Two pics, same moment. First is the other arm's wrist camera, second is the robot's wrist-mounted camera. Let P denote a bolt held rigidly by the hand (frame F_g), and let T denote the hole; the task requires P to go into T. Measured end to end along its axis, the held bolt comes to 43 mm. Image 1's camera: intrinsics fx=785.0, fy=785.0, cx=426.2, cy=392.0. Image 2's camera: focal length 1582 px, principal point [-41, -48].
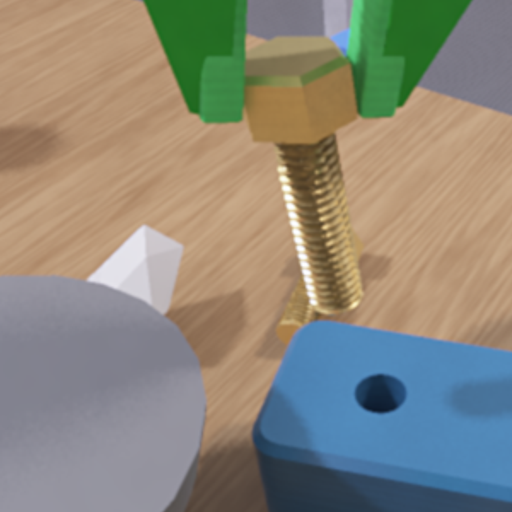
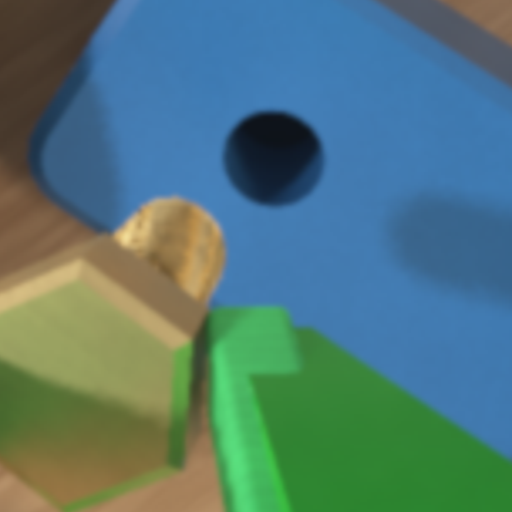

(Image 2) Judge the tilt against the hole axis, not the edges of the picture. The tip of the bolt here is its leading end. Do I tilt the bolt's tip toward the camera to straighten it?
Yes.

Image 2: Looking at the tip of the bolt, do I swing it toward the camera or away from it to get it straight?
Toward

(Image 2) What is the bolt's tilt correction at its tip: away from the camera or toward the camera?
The tip needs 6° toward the camera.

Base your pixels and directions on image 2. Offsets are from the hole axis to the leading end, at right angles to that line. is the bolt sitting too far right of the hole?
no

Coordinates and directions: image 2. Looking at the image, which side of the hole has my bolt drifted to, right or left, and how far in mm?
Left, 8.1 mm

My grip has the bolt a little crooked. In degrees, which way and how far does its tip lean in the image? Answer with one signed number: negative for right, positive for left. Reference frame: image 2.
-5°

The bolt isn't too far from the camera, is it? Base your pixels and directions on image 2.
Yes, it is.

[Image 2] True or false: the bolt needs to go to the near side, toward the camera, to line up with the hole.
True

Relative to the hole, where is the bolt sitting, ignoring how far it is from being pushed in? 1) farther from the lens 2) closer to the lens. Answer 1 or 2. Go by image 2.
1
